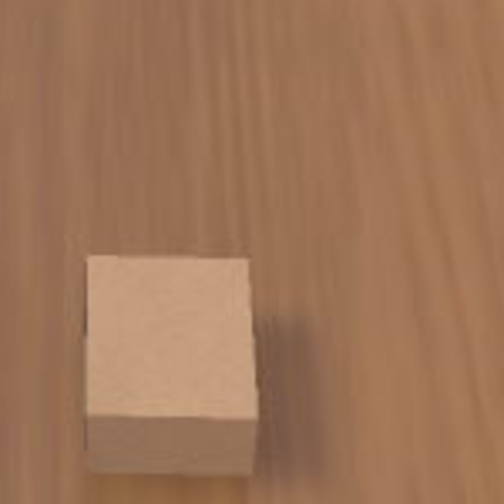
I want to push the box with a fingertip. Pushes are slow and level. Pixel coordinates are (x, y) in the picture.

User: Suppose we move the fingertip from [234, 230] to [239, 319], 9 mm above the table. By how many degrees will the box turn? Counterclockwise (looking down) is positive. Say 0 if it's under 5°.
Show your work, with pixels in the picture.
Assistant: In the picture, it goes mostly down.
The center of mass is at [167, 363]. Projected to the push's height, it's at [167, 371].
The push's line passes right of the center of mass.
Pushing down, right of the center of mass, turns it clockwise.
Answer: -12
